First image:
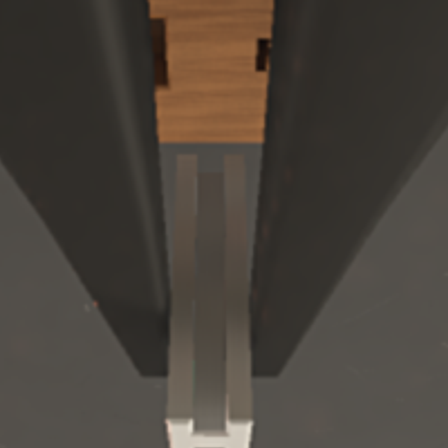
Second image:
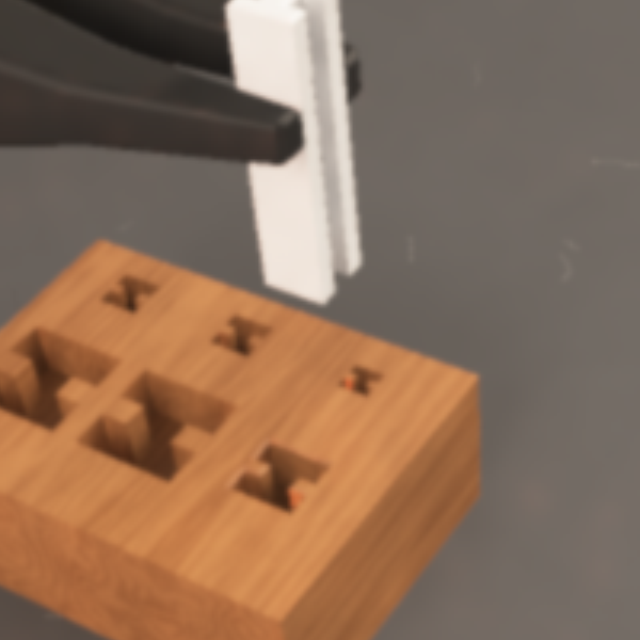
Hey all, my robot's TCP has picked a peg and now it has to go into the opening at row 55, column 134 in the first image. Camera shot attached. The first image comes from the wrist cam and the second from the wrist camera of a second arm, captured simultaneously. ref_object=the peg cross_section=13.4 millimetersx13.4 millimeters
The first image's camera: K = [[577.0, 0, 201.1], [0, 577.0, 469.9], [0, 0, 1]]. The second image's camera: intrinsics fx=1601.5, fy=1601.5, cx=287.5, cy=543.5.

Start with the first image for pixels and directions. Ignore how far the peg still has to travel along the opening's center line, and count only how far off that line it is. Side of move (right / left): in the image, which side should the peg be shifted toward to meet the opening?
Left
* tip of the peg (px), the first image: (210, 181)
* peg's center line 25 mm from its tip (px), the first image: (210, 273)
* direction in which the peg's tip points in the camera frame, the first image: [0.01, -0.91, 0.41]
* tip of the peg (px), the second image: (313, 276)
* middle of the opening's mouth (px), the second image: (279, 474)
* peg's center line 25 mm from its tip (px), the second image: (301, 171)
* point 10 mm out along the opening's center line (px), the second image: (274, 441)
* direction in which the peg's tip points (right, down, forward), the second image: [0.10, 0.66, 0.75]
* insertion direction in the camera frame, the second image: [0.10, 0.66, 0.75]
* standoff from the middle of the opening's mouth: 41 mm
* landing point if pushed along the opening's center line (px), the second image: (330, 423)
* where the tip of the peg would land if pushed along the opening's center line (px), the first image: (211, 60)
